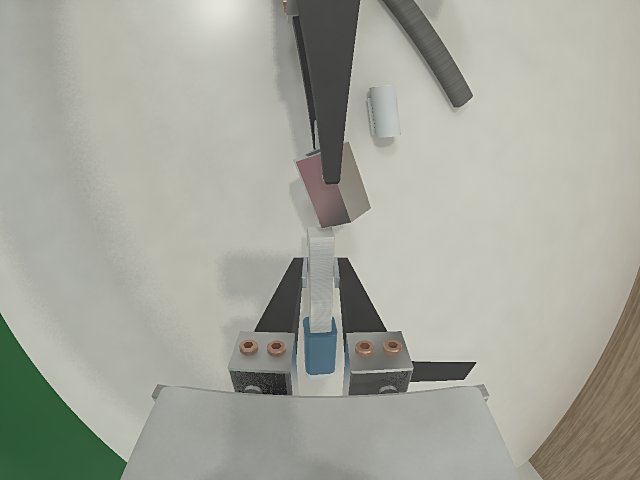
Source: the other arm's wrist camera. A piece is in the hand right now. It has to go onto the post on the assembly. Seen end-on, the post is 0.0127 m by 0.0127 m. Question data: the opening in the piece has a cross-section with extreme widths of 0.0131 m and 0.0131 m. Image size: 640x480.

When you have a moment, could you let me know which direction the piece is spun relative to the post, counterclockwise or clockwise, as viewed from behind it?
Counterclockwise

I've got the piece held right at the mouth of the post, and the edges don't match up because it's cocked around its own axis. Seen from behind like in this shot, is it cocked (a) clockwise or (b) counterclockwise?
b

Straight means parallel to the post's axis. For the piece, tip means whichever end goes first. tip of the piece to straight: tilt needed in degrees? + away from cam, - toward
+2°

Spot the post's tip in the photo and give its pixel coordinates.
(320, 231)

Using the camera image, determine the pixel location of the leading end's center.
(343, 214)

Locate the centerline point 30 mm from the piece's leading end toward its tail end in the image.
(322, 157)

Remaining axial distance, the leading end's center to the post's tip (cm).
0.95 cm

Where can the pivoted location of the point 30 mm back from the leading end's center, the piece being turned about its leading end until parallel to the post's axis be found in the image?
(345, 154)

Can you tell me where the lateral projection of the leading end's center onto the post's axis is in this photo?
(321, 214)

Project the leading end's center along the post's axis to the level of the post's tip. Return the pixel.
(342, 232)
